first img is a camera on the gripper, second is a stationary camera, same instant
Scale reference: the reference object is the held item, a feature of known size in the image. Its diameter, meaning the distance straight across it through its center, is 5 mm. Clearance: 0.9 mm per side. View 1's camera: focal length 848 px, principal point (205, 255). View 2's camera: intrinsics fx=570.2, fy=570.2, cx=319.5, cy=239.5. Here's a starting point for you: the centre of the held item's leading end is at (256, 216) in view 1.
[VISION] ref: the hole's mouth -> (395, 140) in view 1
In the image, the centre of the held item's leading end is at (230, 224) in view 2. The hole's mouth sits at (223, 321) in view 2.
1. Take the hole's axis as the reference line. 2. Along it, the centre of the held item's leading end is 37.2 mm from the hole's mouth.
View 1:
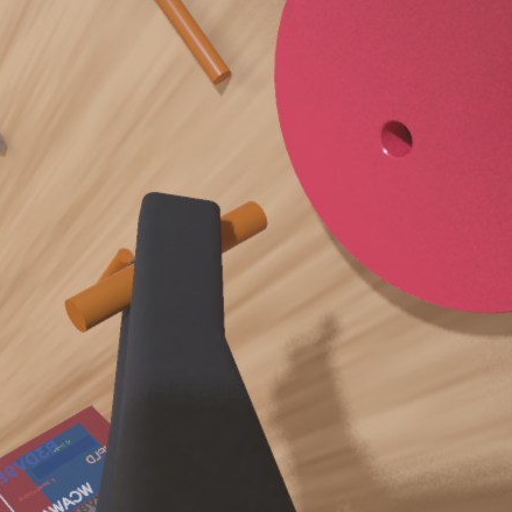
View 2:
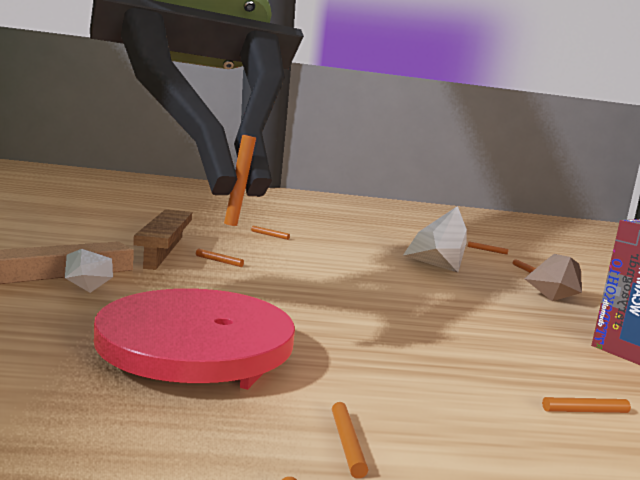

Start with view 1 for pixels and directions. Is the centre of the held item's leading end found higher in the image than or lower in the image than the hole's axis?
lower

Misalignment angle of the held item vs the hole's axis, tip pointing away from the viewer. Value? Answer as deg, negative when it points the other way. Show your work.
Tip at (256, 216)
30 mm back along its center line: (91, 307)
If it were straight, that would be at (96, 293)
The difference has a component of 12.5 px away from the viewer
At about 3.57 px/mm, that's 12.5 / 3.57 = 3.5 mm
Its rear end leans asin(3.5 / 30) = 7° that way, so its tip points toward the viewer
Answer: -7

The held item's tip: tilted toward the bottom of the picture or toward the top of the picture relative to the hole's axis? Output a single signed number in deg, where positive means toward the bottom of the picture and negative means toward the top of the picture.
-3

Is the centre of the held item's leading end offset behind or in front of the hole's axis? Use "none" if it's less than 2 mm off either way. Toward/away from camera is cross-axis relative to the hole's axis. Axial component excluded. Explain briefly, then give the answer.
View 1: tip at (256, 216), hole at (395, 140)
View 2: tip at (230, 224), hole at (223, 321)
Let g be the gap along the axis, d the offset away from view 1's camera, and s the offset downward in view 1
s ≈ 1.3 mm
In view 1 it looks 23.1 mm out along the axis: 0.64 g + 0.77 d - 0.01 s = 23.1
In view 2 it looks 35.2 mm out along the axis: 0.93 g - 0.08 d + 0.35 s = 35.2
Solving: g = 37.3 mm, d = -1.0 mm
Answer: none
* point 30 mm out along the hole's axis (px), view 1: (281, 194)
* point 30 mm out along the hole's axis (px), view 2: (230, 244)
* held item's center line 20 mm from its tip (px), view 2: (242, 170)
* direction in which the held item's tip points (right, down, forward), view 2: [-0.23, 0.96, 0.17]
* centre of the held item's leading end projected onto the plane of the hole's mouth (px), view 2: (222, 319)
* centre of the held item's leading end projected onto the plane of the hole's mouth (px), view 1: (401, 145)

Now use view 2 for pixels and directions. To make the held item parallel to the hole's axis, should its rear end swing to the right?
no

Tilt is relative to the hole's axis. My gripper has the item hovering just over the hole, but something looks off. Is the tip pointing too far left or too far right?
Too far left.
